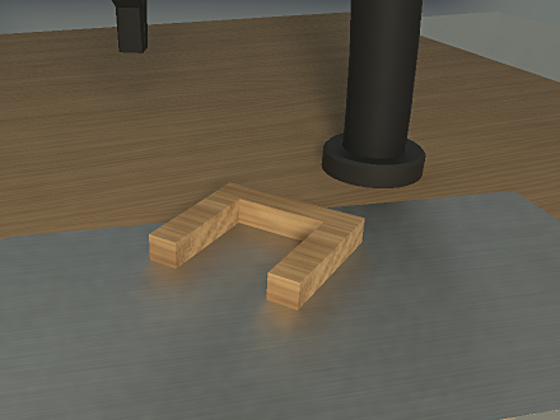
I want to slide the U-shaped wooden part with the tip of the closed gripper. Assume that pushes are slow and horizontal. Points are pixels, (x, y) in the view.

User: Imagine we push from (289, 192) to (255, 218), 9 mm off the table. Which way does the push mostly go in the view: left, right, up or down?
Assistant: left

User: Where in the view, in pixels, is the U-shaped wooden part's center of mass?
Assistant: (266, 232)

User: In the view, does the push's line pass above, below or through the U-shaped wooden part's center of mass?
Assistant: Above it

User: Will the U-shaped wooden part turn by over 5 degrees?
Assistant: Yes
